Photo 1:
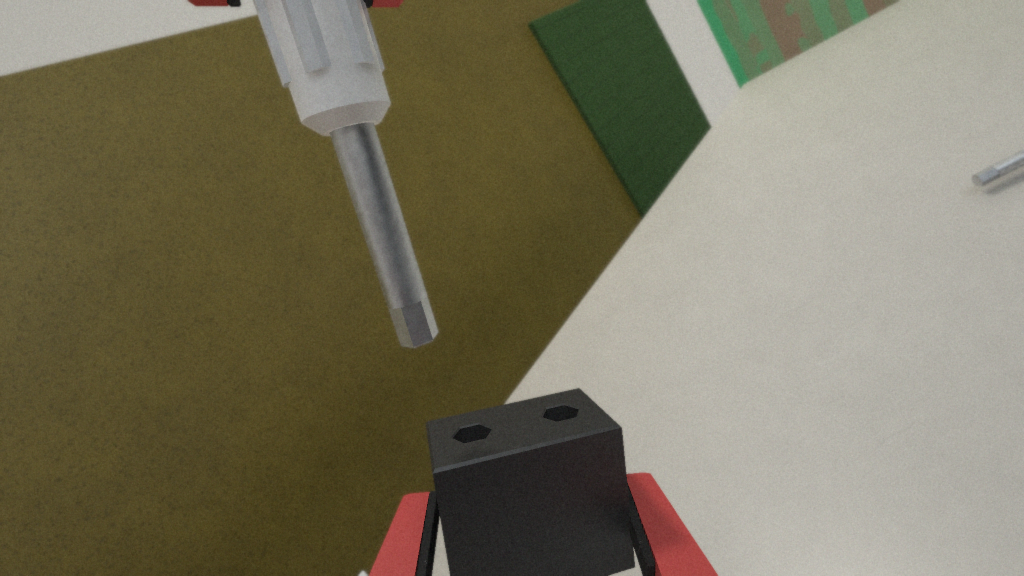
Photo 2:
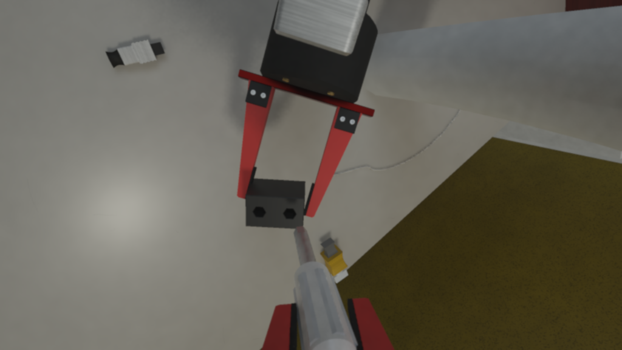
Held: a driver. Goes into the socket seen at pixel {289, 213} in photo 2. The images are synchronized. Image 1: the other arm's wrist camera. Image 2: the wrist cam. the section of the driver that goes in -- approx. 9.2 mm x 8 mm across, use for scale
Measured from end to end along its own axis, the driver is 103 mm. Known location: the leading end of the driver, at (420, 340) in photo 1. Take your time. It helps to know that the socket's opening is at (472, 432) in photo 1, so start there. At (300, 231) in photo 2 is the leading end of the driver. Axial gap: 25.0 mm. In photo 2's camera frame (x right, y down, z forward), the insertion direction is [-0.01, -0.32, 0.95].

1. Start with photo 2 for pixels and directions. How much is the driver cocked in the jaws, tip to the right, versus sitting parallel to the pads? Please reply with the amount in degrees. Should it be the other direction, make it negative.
-7
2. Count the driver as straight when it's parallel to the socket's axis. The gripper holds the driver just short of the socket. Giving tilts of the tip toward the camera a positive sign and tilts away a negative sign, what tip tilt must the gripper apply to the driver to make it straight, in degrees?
+3°
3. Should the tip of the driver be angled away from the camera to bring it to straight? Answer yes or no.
no
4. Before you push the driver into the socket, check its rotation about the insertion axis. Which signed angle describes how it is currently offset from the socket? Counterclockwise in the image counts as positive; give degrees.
+8°
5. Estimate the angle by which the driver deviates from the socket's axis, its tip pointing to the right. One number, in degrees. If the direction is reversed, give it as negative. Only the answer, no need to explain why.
-8
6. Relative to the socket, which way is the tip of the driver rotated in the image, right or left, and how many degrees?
Left, 8 degrees
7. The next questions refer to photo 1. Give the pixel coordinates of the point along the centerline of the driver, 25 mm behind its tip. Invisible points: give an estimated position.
(387, 237)
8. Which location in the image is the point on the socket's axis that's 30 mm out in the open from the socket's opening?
(453, 314)
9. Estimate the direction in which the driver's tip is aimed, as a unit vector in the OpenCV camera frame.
[0.24, 0.94, 0.25]
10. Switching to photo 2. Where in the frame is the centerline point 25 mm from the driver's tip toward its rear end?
(304, 250)
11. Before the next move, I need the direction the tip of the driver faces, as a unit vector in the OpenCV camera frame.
[-0.15, -0.27, 0.95]
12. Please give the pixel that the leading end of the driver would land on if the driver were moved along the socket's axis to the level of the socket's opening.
(301, 214)
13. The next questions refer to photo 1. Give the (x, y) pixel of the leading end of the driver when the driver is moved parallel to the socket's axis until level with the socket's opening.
(437, 439)
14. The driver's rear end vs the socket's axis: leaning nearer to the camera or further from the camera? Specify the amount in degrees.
4° nearer
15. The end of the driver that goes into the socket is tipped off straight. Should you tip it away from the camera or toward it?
toward
